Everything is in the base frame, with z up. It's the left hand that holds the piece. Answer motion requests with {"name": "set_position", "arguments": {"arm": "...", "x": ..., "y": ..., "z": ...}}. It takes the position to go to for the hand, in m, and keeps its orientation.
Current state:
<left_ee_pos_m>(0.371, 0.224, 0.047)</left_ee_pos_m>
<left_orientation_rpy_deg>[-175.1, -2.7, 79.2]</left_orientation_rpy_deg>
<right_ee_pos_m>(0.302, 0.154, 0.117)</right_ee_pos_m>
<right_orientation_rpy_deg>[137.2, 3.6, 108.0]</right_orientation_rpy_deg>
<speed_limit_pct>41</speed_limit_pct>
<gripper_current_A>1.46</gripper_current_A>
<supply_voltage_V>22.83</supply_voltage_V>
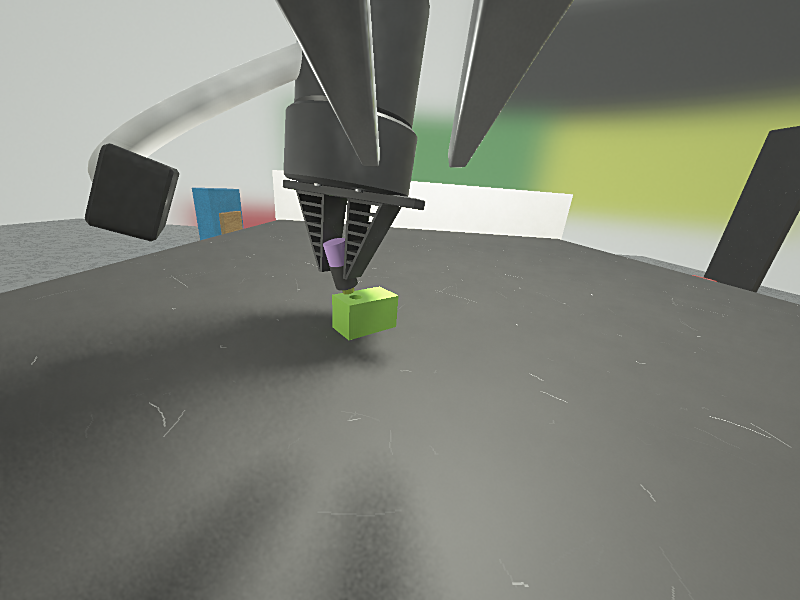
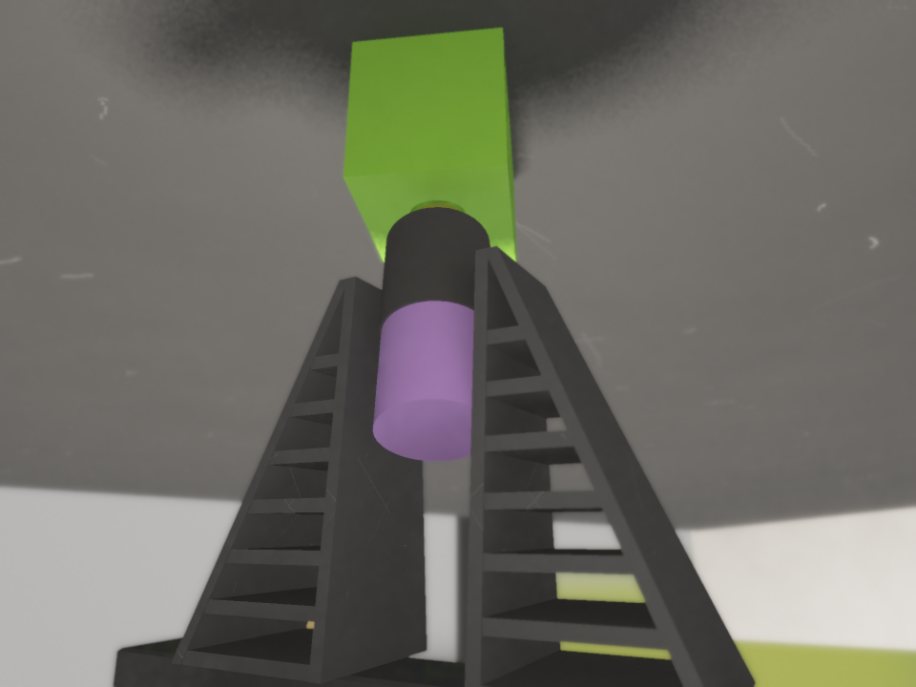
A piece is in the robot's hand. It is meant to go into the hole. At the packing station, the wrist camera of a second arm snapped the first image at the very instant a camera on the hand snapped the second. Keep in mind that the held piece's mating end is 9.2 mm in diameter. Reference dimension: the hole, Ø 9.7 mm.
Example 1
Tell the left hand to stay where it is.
{"name": "set_position", "arguments": {"arm": "left", "x": 0.371, "y": 0.224, "z": 0.047}}
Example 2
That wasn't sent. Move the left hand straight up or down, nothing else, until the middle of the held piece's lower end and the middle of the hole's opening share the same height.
{"name": "set_position", "arguments": {"arm": "left", "x": 0.371, "y": 0.224, "z": 0.042}}
